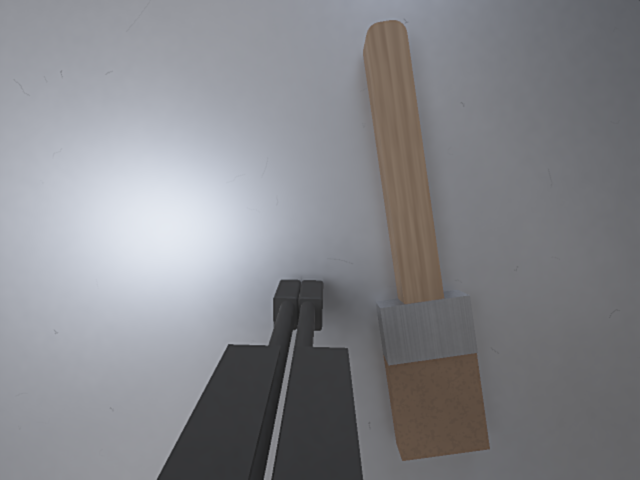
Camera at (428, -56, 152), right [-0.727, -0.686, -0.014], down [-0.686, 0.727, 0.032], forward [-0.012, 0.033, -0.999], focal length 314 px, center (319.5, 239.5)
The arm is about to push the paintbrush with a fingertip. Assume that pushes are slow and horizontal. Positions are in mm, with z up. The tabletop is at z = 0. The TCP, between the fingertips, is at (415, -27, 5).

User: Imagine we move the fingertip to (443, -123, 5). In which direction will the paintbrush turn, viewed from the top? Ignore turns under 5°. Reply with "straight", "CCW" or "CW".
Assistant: CW
